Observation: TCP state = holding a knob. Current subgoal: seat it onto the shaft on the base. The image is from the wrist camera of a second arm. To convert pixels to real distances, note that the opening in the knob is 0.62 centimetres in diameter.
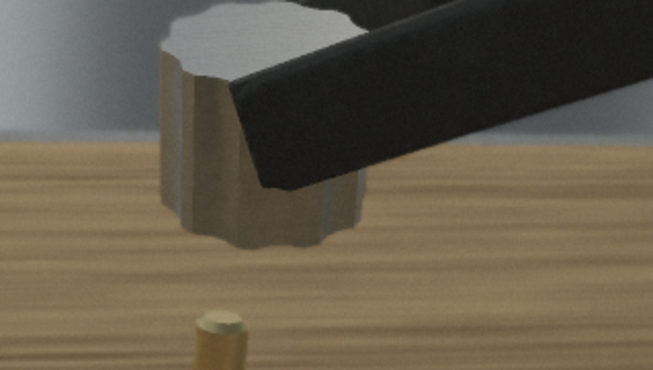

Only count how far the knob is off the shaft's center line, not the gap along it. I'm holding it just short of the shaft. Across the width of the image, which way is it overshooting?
To the right.
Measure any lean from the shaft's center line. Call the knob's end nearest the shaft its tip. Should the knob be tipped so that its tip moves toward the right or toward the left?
Its tip should move toward the left.
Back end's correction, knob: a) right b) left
a
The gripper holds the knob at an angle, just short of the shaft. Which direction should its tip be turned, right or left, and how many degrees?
Left, 2 degrees
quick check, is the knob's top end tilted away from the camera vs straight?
no
